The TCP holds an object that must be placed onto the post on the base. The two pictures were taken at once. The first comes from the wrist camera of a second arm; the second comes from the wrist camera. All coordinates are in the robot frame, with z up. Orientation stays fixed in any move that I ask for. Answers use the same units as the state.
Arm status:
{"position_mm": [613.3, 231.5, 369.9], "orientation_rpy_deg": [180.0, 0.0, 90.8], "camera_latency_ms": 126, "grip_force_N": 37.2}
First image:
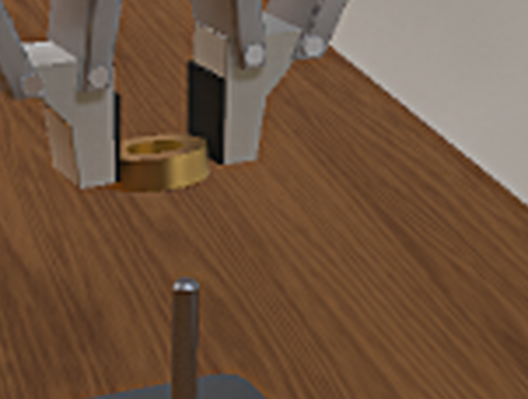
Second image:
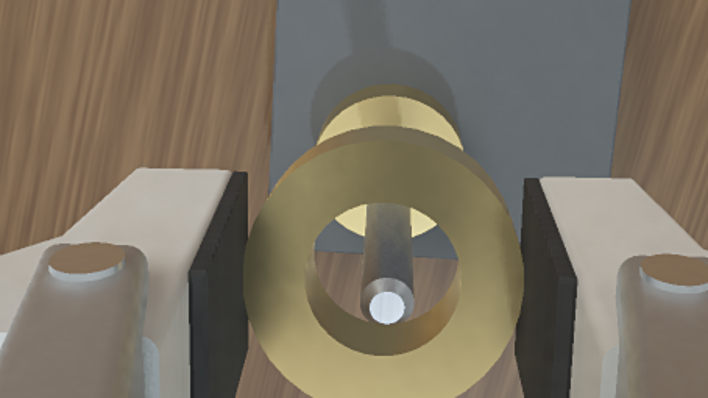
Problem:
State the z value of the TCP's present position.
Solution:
369.9

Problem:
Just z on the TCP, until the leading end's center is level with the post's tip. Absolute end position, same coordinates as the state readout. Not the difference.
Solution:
[613.3, 231.5, 350.7]
